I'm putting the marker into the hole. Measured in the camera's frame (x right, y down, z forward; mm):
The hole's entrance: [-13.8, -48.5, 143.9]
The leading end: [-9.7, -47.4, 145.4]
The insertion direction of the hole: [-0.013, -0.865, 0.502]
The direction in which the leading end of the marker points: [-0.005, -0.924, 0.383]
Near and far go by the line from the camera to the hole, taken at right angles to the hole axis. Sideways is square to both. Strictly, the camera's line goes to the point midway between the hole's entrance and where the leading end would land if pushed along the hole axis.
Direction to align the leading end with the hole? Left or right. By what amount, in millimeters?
left, 4.2 mm

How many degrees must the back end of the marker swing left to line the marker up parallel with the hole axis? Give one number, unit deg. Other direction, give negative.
0.3

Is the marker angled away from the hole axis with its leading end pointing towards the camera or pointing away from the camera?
towards

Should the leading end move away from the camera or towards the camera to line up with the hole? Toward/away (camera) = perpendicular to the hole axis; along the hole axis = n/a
towards
